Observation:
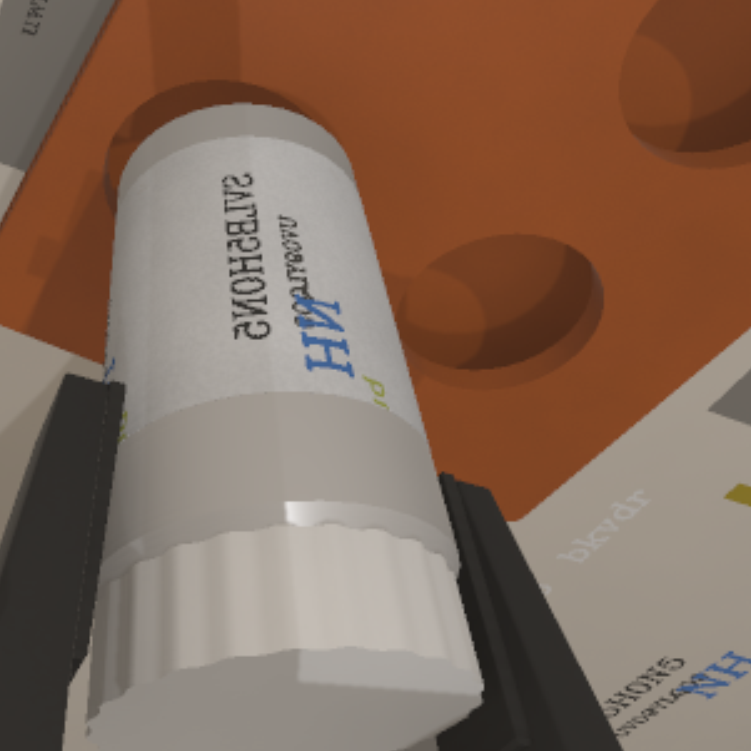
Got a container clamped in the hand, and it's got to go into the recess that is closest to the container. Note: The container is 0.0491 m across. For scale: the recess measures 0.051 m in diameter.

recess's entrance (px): (219, 184)
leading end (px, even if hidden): (236, 192)
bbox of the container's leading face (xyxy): [129, 106, 342, 264]
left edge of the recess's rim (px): (103, 182)
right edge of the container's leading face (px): (342, 189)
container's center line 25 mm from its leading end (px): (245, 284)
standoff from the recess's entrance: 7.4 mm
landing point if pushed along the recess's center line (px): (236, 173)
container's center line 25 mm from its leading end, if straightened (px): (236, 268)
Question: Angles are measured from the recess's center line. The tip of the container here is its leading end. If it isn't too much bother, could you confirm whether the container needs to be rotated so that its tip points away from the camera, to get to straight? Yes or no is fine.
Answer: Yes
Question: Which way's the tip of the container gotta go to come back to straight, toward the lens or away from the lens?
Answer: Away
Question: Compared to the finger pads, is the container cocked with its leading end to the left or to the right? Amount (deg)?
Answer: 6.3° left
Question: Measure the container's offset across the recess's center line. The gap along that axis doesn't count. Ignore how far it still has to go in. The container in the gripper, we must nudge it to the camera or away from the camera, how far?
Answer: Away from the camera, 2.9 mm.
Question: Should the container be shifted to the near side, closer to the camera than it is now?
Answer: No
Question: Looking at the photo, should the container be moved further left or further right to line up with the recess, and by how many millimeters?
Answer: Further left, 3.8 mm
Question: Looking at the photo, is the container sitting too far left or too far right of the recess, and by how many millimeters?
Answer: Too far right, 3.8 mm
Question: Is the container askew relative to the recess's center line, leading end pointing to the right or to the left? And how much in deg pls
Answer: 3.8° left
